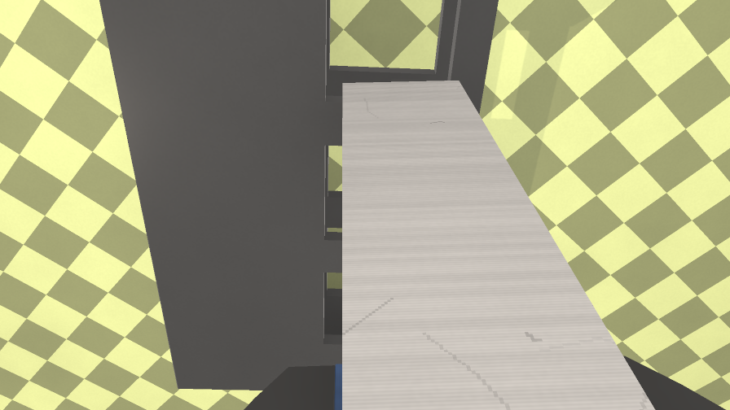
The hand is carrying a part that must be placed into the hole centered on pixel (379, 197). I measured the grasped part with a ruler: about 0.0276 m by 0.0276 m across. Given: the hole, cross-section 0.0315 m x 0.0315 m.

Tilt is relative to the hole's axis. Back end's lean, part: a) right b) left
a

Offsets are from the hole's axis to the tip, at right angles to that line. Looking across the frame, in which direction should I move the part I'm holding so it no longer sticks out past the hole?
To the left.

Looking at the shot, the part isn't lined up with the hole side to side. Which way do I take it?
Left

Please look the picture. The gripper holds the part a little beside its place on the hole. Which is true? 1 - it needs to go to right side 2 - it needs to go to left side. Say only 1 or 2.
2

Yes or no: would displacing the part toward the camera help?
No

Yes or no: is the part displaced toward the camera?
Yes

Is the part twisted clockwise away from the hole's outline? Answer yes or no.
No

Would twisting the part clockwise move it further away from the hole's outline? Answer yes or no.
No

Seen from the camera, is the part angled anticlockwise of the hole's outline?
Yes

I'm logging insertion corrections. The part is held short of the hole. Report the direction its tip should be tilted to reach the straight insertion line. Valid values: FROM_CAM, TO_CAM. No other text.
TO_CAM
